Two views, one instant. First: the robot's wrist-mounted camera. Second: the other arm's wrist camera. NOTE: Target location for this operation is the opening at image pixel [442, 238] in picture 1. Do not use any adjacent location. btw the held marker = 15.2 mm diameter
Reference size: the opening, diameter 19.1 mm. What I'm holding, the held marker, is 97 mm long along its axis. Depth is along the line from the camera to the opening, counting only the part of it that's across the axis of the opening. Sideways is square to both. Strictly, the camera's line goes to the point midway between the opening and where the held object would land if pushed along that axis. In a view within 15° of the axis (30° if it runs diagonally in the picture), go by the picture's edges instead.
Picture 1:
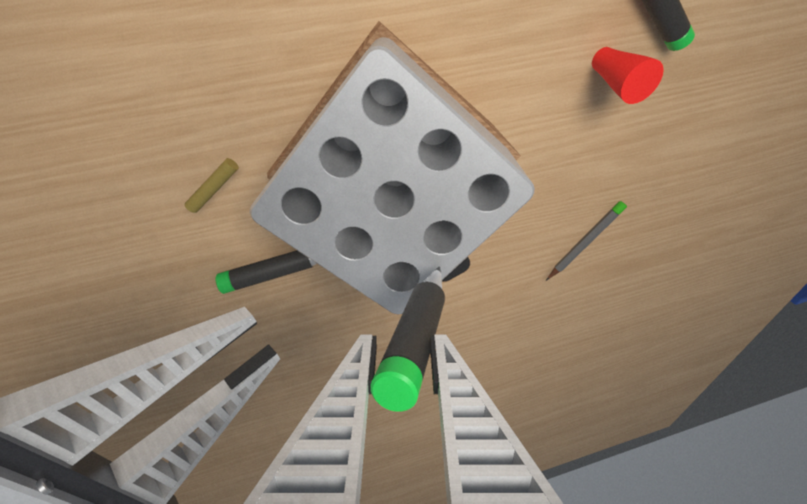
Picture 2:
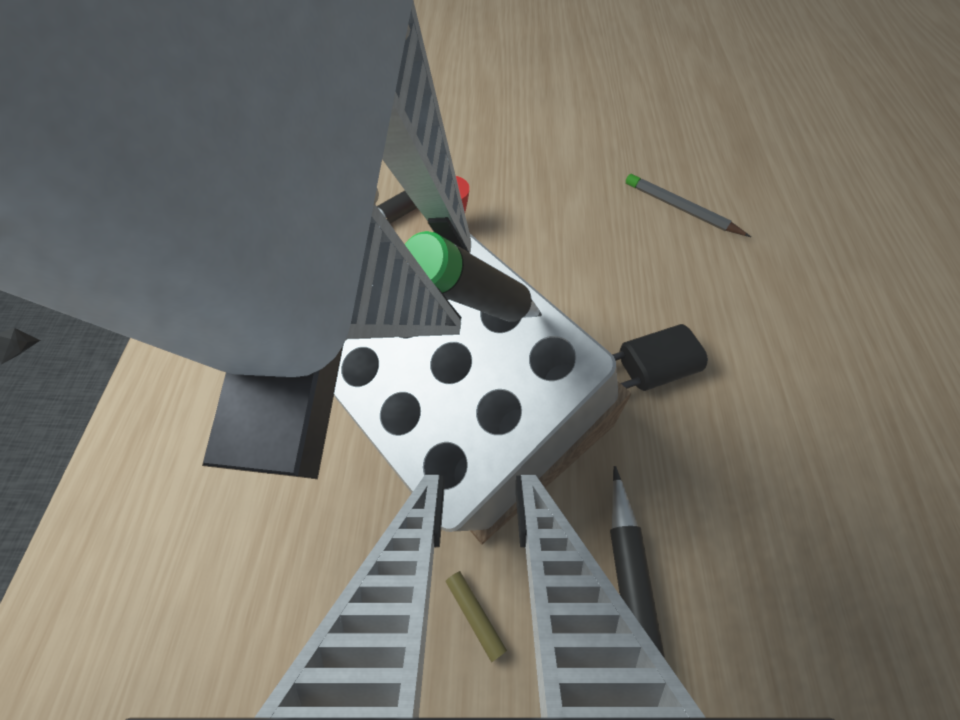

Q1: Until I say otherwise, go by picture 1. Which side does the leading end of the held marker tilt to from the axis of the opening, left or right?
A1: Right
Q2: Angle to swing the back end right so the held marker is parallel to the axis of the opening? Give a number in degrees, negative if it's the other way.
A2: +11
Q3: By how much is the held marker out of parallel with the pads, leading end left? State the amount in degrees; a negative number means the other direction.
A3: -13
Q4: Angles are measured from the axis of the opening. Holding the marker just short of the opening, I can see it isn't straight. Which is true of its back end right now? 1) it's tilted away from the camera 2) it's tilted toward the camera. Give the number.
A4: 2
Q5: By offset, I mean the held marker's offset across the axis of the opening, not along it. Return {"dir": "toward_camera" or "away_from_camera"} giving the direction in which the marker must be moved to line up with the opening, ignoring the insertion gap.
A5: {"dir": "toward_camera"}
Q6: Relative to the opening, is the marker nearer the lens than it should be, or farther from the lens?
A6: Farther
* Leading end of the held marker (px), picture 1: (439, 267)
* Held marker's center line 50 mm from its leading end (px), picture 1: (421, 316)
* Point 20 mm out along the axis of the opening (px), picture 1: (446, 259)
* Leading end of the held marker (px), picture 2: (540, 314)
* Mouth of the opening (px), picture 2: (501, 312)
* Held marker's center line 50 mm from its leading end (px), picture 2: (494, 292)
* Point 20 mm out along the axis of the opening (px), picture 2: (490, 293)
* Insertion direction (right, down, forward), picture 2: [0.27, 0.29, 0.92]
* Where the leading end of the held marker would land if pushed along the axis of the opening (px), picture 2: (540, 314)
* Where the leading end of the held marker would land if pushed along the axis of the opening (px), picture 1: (438, 267)
